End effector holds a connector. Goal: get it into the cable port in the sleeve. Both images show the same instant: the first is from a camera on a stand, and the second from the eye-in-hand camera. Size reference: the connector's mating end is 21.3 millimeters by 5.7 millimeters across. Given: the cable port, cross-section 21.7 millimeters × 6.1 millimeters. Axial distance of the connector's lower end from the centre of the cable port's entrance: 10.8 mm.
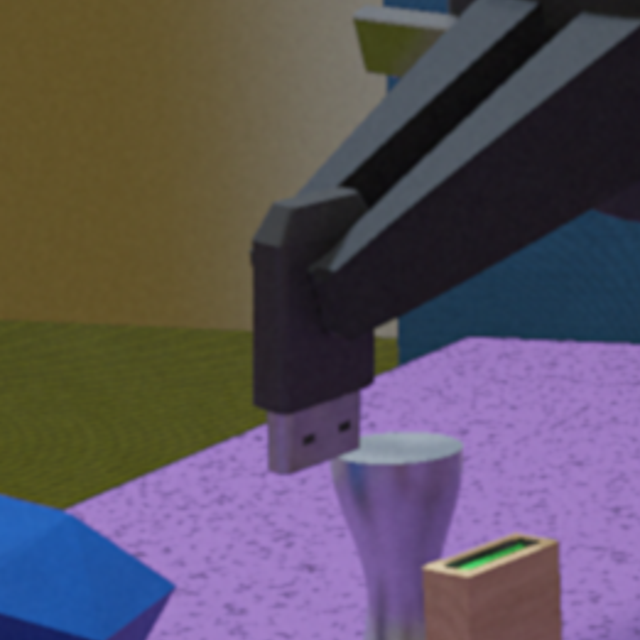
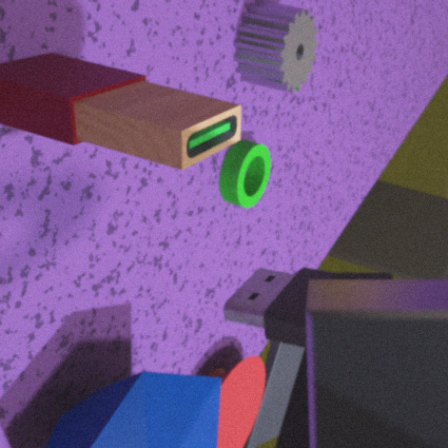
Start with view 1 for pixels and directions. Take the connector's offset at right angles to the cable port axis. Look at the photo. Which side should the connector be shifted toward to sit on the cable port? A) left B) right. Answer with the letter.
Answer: B
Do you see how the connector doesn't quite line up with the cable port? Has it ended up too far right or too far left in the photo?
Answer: It's ended up too far left.
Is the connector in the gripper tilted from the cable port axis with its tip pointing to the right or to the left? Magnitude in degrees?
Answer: left, 3 deg
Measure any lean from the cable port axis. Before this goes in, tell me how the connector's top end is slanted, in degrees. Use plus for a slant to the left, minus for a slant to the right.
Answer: -3°
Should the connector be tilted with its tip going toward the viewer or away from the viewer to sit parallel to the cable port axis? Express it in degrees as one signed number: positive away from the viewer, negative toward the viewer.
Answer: -7
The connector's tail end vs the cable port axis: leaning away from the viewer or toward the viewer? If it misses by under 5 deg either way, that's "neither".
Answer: toward
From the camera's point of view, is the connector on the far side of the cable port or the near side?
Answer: The far side
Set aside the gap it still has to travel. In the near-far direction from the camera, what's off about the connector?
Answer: It's too far from the camera.
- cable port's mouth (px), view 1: (492, 553)
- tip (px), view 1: (314, 458)
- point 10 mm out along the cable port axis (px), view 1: (490, 495)
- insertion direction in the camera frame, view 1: [0.05, 0.99, 0.15]
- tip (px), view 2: (243, 292)
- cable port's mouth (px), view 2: (213, 135)
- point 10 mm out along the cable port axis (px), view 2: (249, 145)
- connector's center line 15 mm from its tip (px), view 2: (295, 303)
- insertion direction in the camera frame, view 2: [-0.92, -0.27, 0.29]
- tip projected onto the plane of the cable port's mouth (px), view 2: (208, 280)
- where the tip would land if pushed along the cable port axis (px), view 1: (317, 516)
